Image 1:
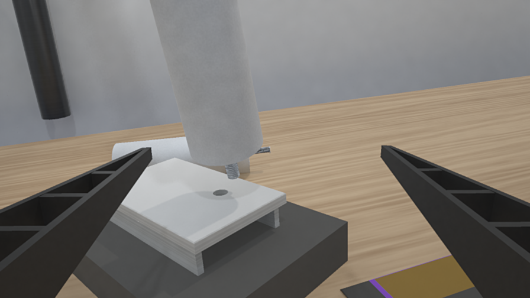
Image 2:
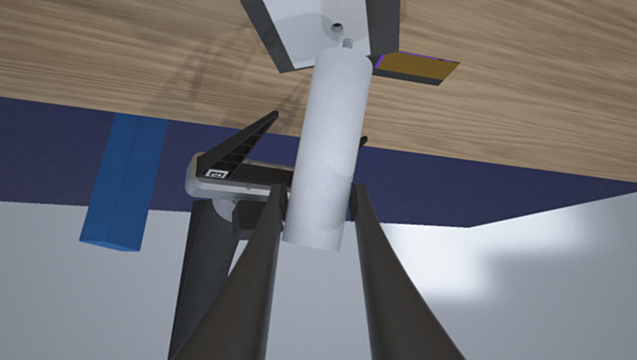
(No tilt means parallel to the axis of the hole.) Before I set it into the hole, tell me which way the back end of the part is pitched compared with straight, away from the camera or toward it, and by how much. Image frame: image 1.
Toward the camera by 12.2°

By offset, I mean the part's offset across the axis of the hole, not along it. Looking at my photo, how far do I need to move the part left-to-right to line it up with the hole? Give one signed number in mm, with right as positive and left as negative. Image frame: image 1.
-6.9 mm

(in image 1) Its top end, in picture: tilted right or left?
left

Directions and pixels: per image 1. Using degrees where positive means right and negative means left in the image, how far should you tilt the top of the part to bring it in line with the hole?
5.9°
